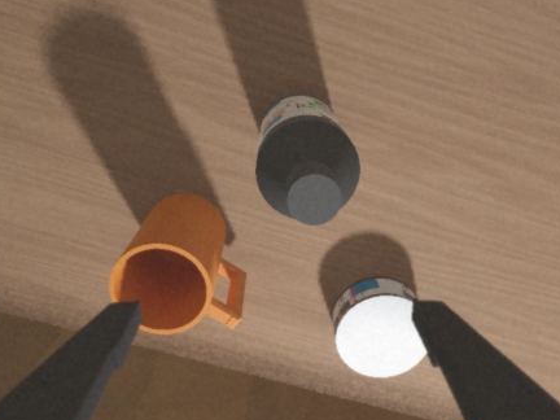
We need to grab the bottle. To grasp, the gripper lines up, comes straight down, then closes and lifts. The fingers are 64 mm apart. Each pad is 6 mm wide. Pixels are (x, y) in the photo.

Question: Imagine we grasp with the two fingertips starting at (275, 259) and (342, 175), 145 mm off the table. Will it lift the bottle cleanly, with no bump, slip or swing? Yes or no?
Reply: No
